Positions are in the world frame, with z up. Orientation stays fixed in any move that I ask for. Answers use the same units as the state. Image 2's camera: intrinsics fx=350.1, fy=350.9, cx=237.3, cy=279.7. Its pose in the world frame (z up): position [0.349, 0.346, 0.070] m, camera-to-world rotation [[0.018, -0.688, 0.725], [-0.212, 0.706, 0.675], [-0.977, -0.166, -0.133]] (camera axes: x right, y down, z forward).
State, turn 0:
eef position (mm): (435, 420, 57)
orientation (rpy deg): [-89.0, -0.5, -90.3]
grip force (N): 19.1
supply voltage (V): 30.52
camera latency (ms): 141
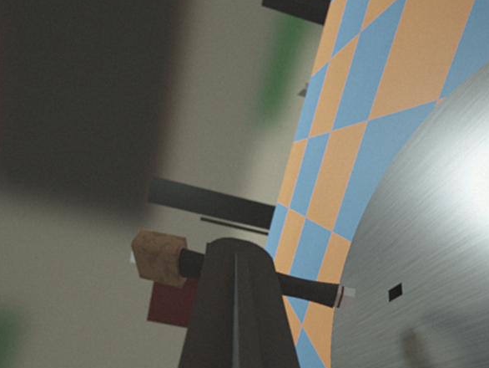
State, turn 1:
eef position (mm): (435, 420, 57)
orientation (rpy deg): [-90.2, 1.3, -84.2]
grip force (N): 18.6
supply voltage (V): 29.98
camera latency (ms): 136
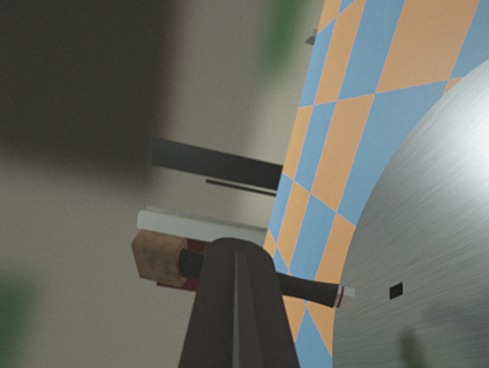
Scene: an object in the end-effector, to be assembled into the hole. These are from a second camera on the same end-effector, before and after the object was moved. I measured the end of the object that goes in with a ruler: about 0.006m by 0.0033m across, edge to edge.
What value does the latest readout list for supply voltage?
29.98 V
